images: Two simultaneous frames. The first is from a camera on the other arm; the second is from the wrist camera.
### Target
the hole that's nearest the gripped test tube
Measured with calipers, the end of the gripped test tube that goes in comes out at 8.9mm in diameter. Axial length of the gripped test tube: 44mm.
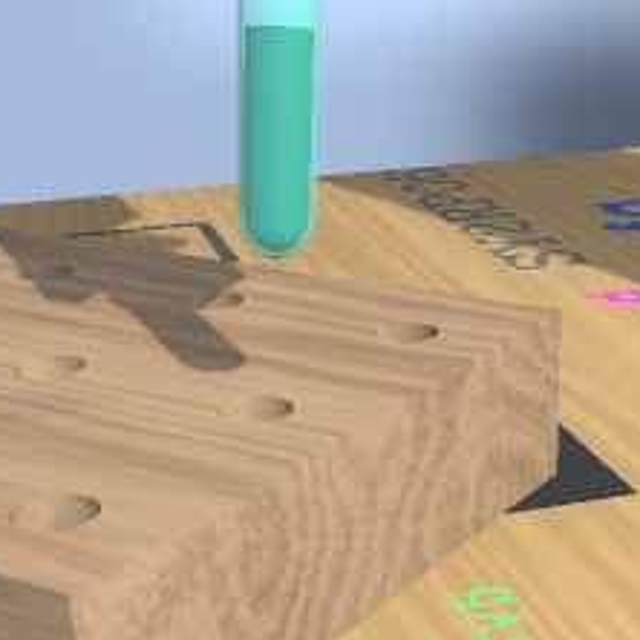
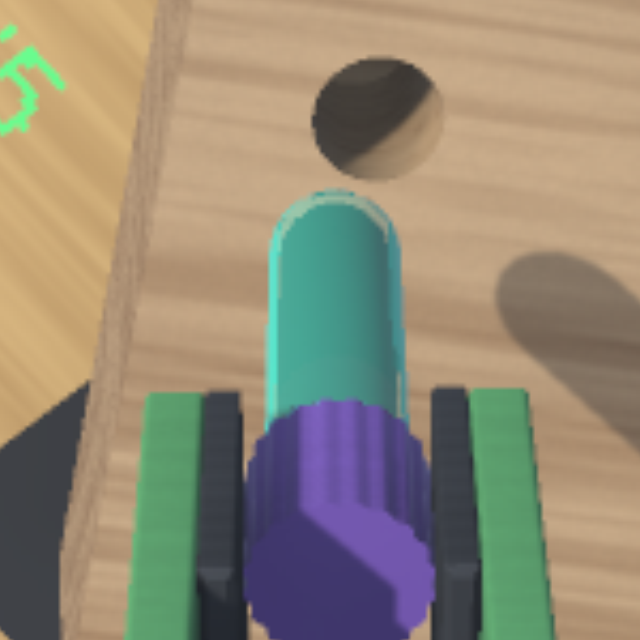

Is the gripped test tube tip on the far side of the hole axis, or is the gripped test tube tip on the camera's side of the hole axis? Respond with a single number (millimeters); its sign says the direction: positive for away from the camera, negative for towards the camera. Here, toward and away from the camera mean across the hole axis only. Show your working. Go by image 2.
Image 2: leading end at (334, 225), hole at (378, 119)
Image 1: leading end at (276, 257), hole at (254, 409)
Let g be the gap along the axis, d the offset away from image 2's camera, and s the offset to the right in image 2
s ≈ -4.7 mm
In image 2 it looks 6.3 mm out along the axis: 0.39 g + 0.92 d + 0.02 s = 6.3
In image 1 it looks 17.4 mm out along the axis: 0.94 g + 0.33 d + 0.1 s = 17.4
Solving: g = 19.5 mm, d = -1.3 mm
=> -1.3
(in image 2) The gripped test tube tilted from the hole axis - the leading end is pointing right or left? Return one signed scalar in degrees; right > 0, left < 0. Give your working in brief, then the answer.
Leading end at (334, 225)
30 mm back along its center line: (337, 453)
If it were straight, that would be at (375, 428)
The difference has a component of 42.6 px left
At about 16.39 px/mm, that's 42.6 / 16.39 = 2.6 mm
Its tail end leans asin(2.6 / 30) = 5° that way, so its leading end points right
=> 5
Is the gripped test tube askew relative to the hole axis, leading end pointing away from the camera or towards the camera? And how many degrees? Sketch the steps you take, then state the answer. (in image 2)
Leading end at (334, 225)
30 mm back along its center line: (337, 453)
If it were straight, that would be at (375, 428)
The difference has a component of 16.6 px away from the camera
At about 14.4 px/mm, that's 16.6 / 14.4 = 1.2 mm
Its tail end leans asin(1.2 / 30) = 2° that way, so its leading end points towards the camera
=> towards, 2°
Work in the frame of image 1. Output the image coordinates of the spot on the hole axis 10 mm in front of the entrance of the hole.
(247, 332)
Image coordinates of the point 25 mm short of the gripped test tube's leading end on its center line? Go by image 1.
(279, 25)
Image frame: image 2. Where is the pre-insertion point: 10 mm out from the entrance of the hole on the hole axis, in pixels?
(391, 173)
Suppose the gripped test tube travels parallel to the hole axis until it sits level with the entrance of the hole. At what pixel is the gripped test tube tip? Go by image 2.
(312, 117)
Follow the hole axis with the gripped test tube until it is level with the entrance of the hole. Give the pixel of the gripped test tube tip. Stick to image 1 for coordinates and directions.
(288, 414)
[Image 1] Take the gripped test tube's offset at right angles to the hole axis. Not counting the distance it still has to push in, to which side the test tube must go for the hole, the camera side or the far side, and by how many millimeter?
To the far side, 2.6 mm.
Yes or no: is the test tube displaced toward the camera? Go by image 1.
Yes
